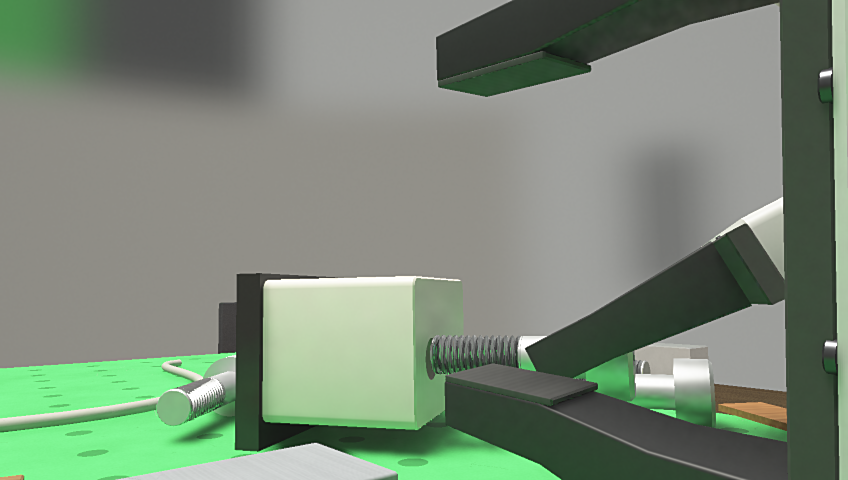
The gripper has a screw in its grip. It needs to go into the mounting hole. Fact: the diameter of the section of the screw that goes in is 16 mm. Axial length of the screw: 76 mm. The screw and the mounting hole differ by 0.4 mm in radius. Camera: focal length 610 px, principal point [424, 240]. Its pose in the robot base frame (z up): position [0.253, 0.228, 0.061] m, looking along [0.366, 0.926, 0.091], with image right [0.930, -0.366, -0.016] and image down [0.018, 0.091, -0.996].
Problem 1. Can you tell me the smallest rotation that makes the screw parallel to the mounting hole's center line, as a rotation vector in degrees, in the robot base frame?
[0, 0, 3]

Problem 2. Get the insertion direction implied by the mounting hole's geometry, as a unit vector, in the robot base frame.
[-0.78, 0.63, 0.00]

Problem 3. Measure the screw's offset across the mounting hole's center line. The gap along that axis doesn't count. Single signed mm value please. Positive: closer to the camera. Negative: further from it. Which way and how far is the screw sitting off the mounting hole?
2

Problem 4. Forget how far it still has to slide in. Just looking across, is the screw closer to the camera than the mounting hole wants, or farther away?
closer

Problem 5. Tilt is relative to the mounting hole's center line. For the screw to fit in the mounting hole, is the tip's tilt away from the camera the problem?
Yes

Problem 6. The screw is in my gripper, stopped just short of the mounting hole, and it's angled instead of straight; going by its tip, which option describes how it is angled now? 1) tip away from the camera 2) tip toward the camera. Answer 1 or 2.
1

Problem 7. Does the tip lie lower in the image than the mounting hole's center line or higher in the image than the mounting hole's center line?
Higher

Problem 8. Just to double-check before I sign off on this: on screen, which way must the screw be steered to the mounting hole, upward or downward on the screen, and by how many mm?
Downward, 2 mm
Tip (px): [435, 354]
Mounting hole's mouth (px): [431, 358]
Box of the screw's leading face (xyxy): [429, 336, 441, 372]
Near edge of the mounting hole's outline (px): [425, 358]
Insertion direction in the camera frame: [-0.95, 0.04, 0.30]
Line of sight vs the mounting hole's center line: 73 deg
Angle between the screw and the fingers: 27 deg
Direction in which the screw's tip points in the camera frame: [-0.94, 0.05, 0.34]
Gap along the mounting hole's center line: 2 mm
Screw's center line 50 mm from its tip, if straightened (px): [562, 356]
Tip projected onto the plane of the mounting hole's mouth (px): [430, 354]
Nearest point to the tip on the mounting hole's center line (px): [437, 358]
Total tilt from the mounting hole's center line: 3 deg
